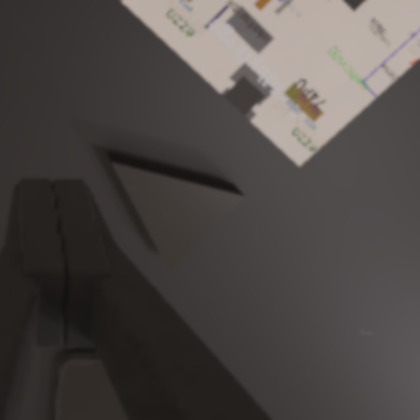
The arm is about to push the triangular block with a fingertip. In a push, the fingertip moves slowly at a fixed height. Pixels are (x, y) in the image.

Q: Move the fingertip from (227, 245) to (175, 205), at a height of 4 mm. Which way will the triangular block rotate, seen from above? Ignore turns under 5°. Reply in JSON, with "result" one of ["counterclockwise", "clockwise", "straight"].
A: {"result": "straight"}
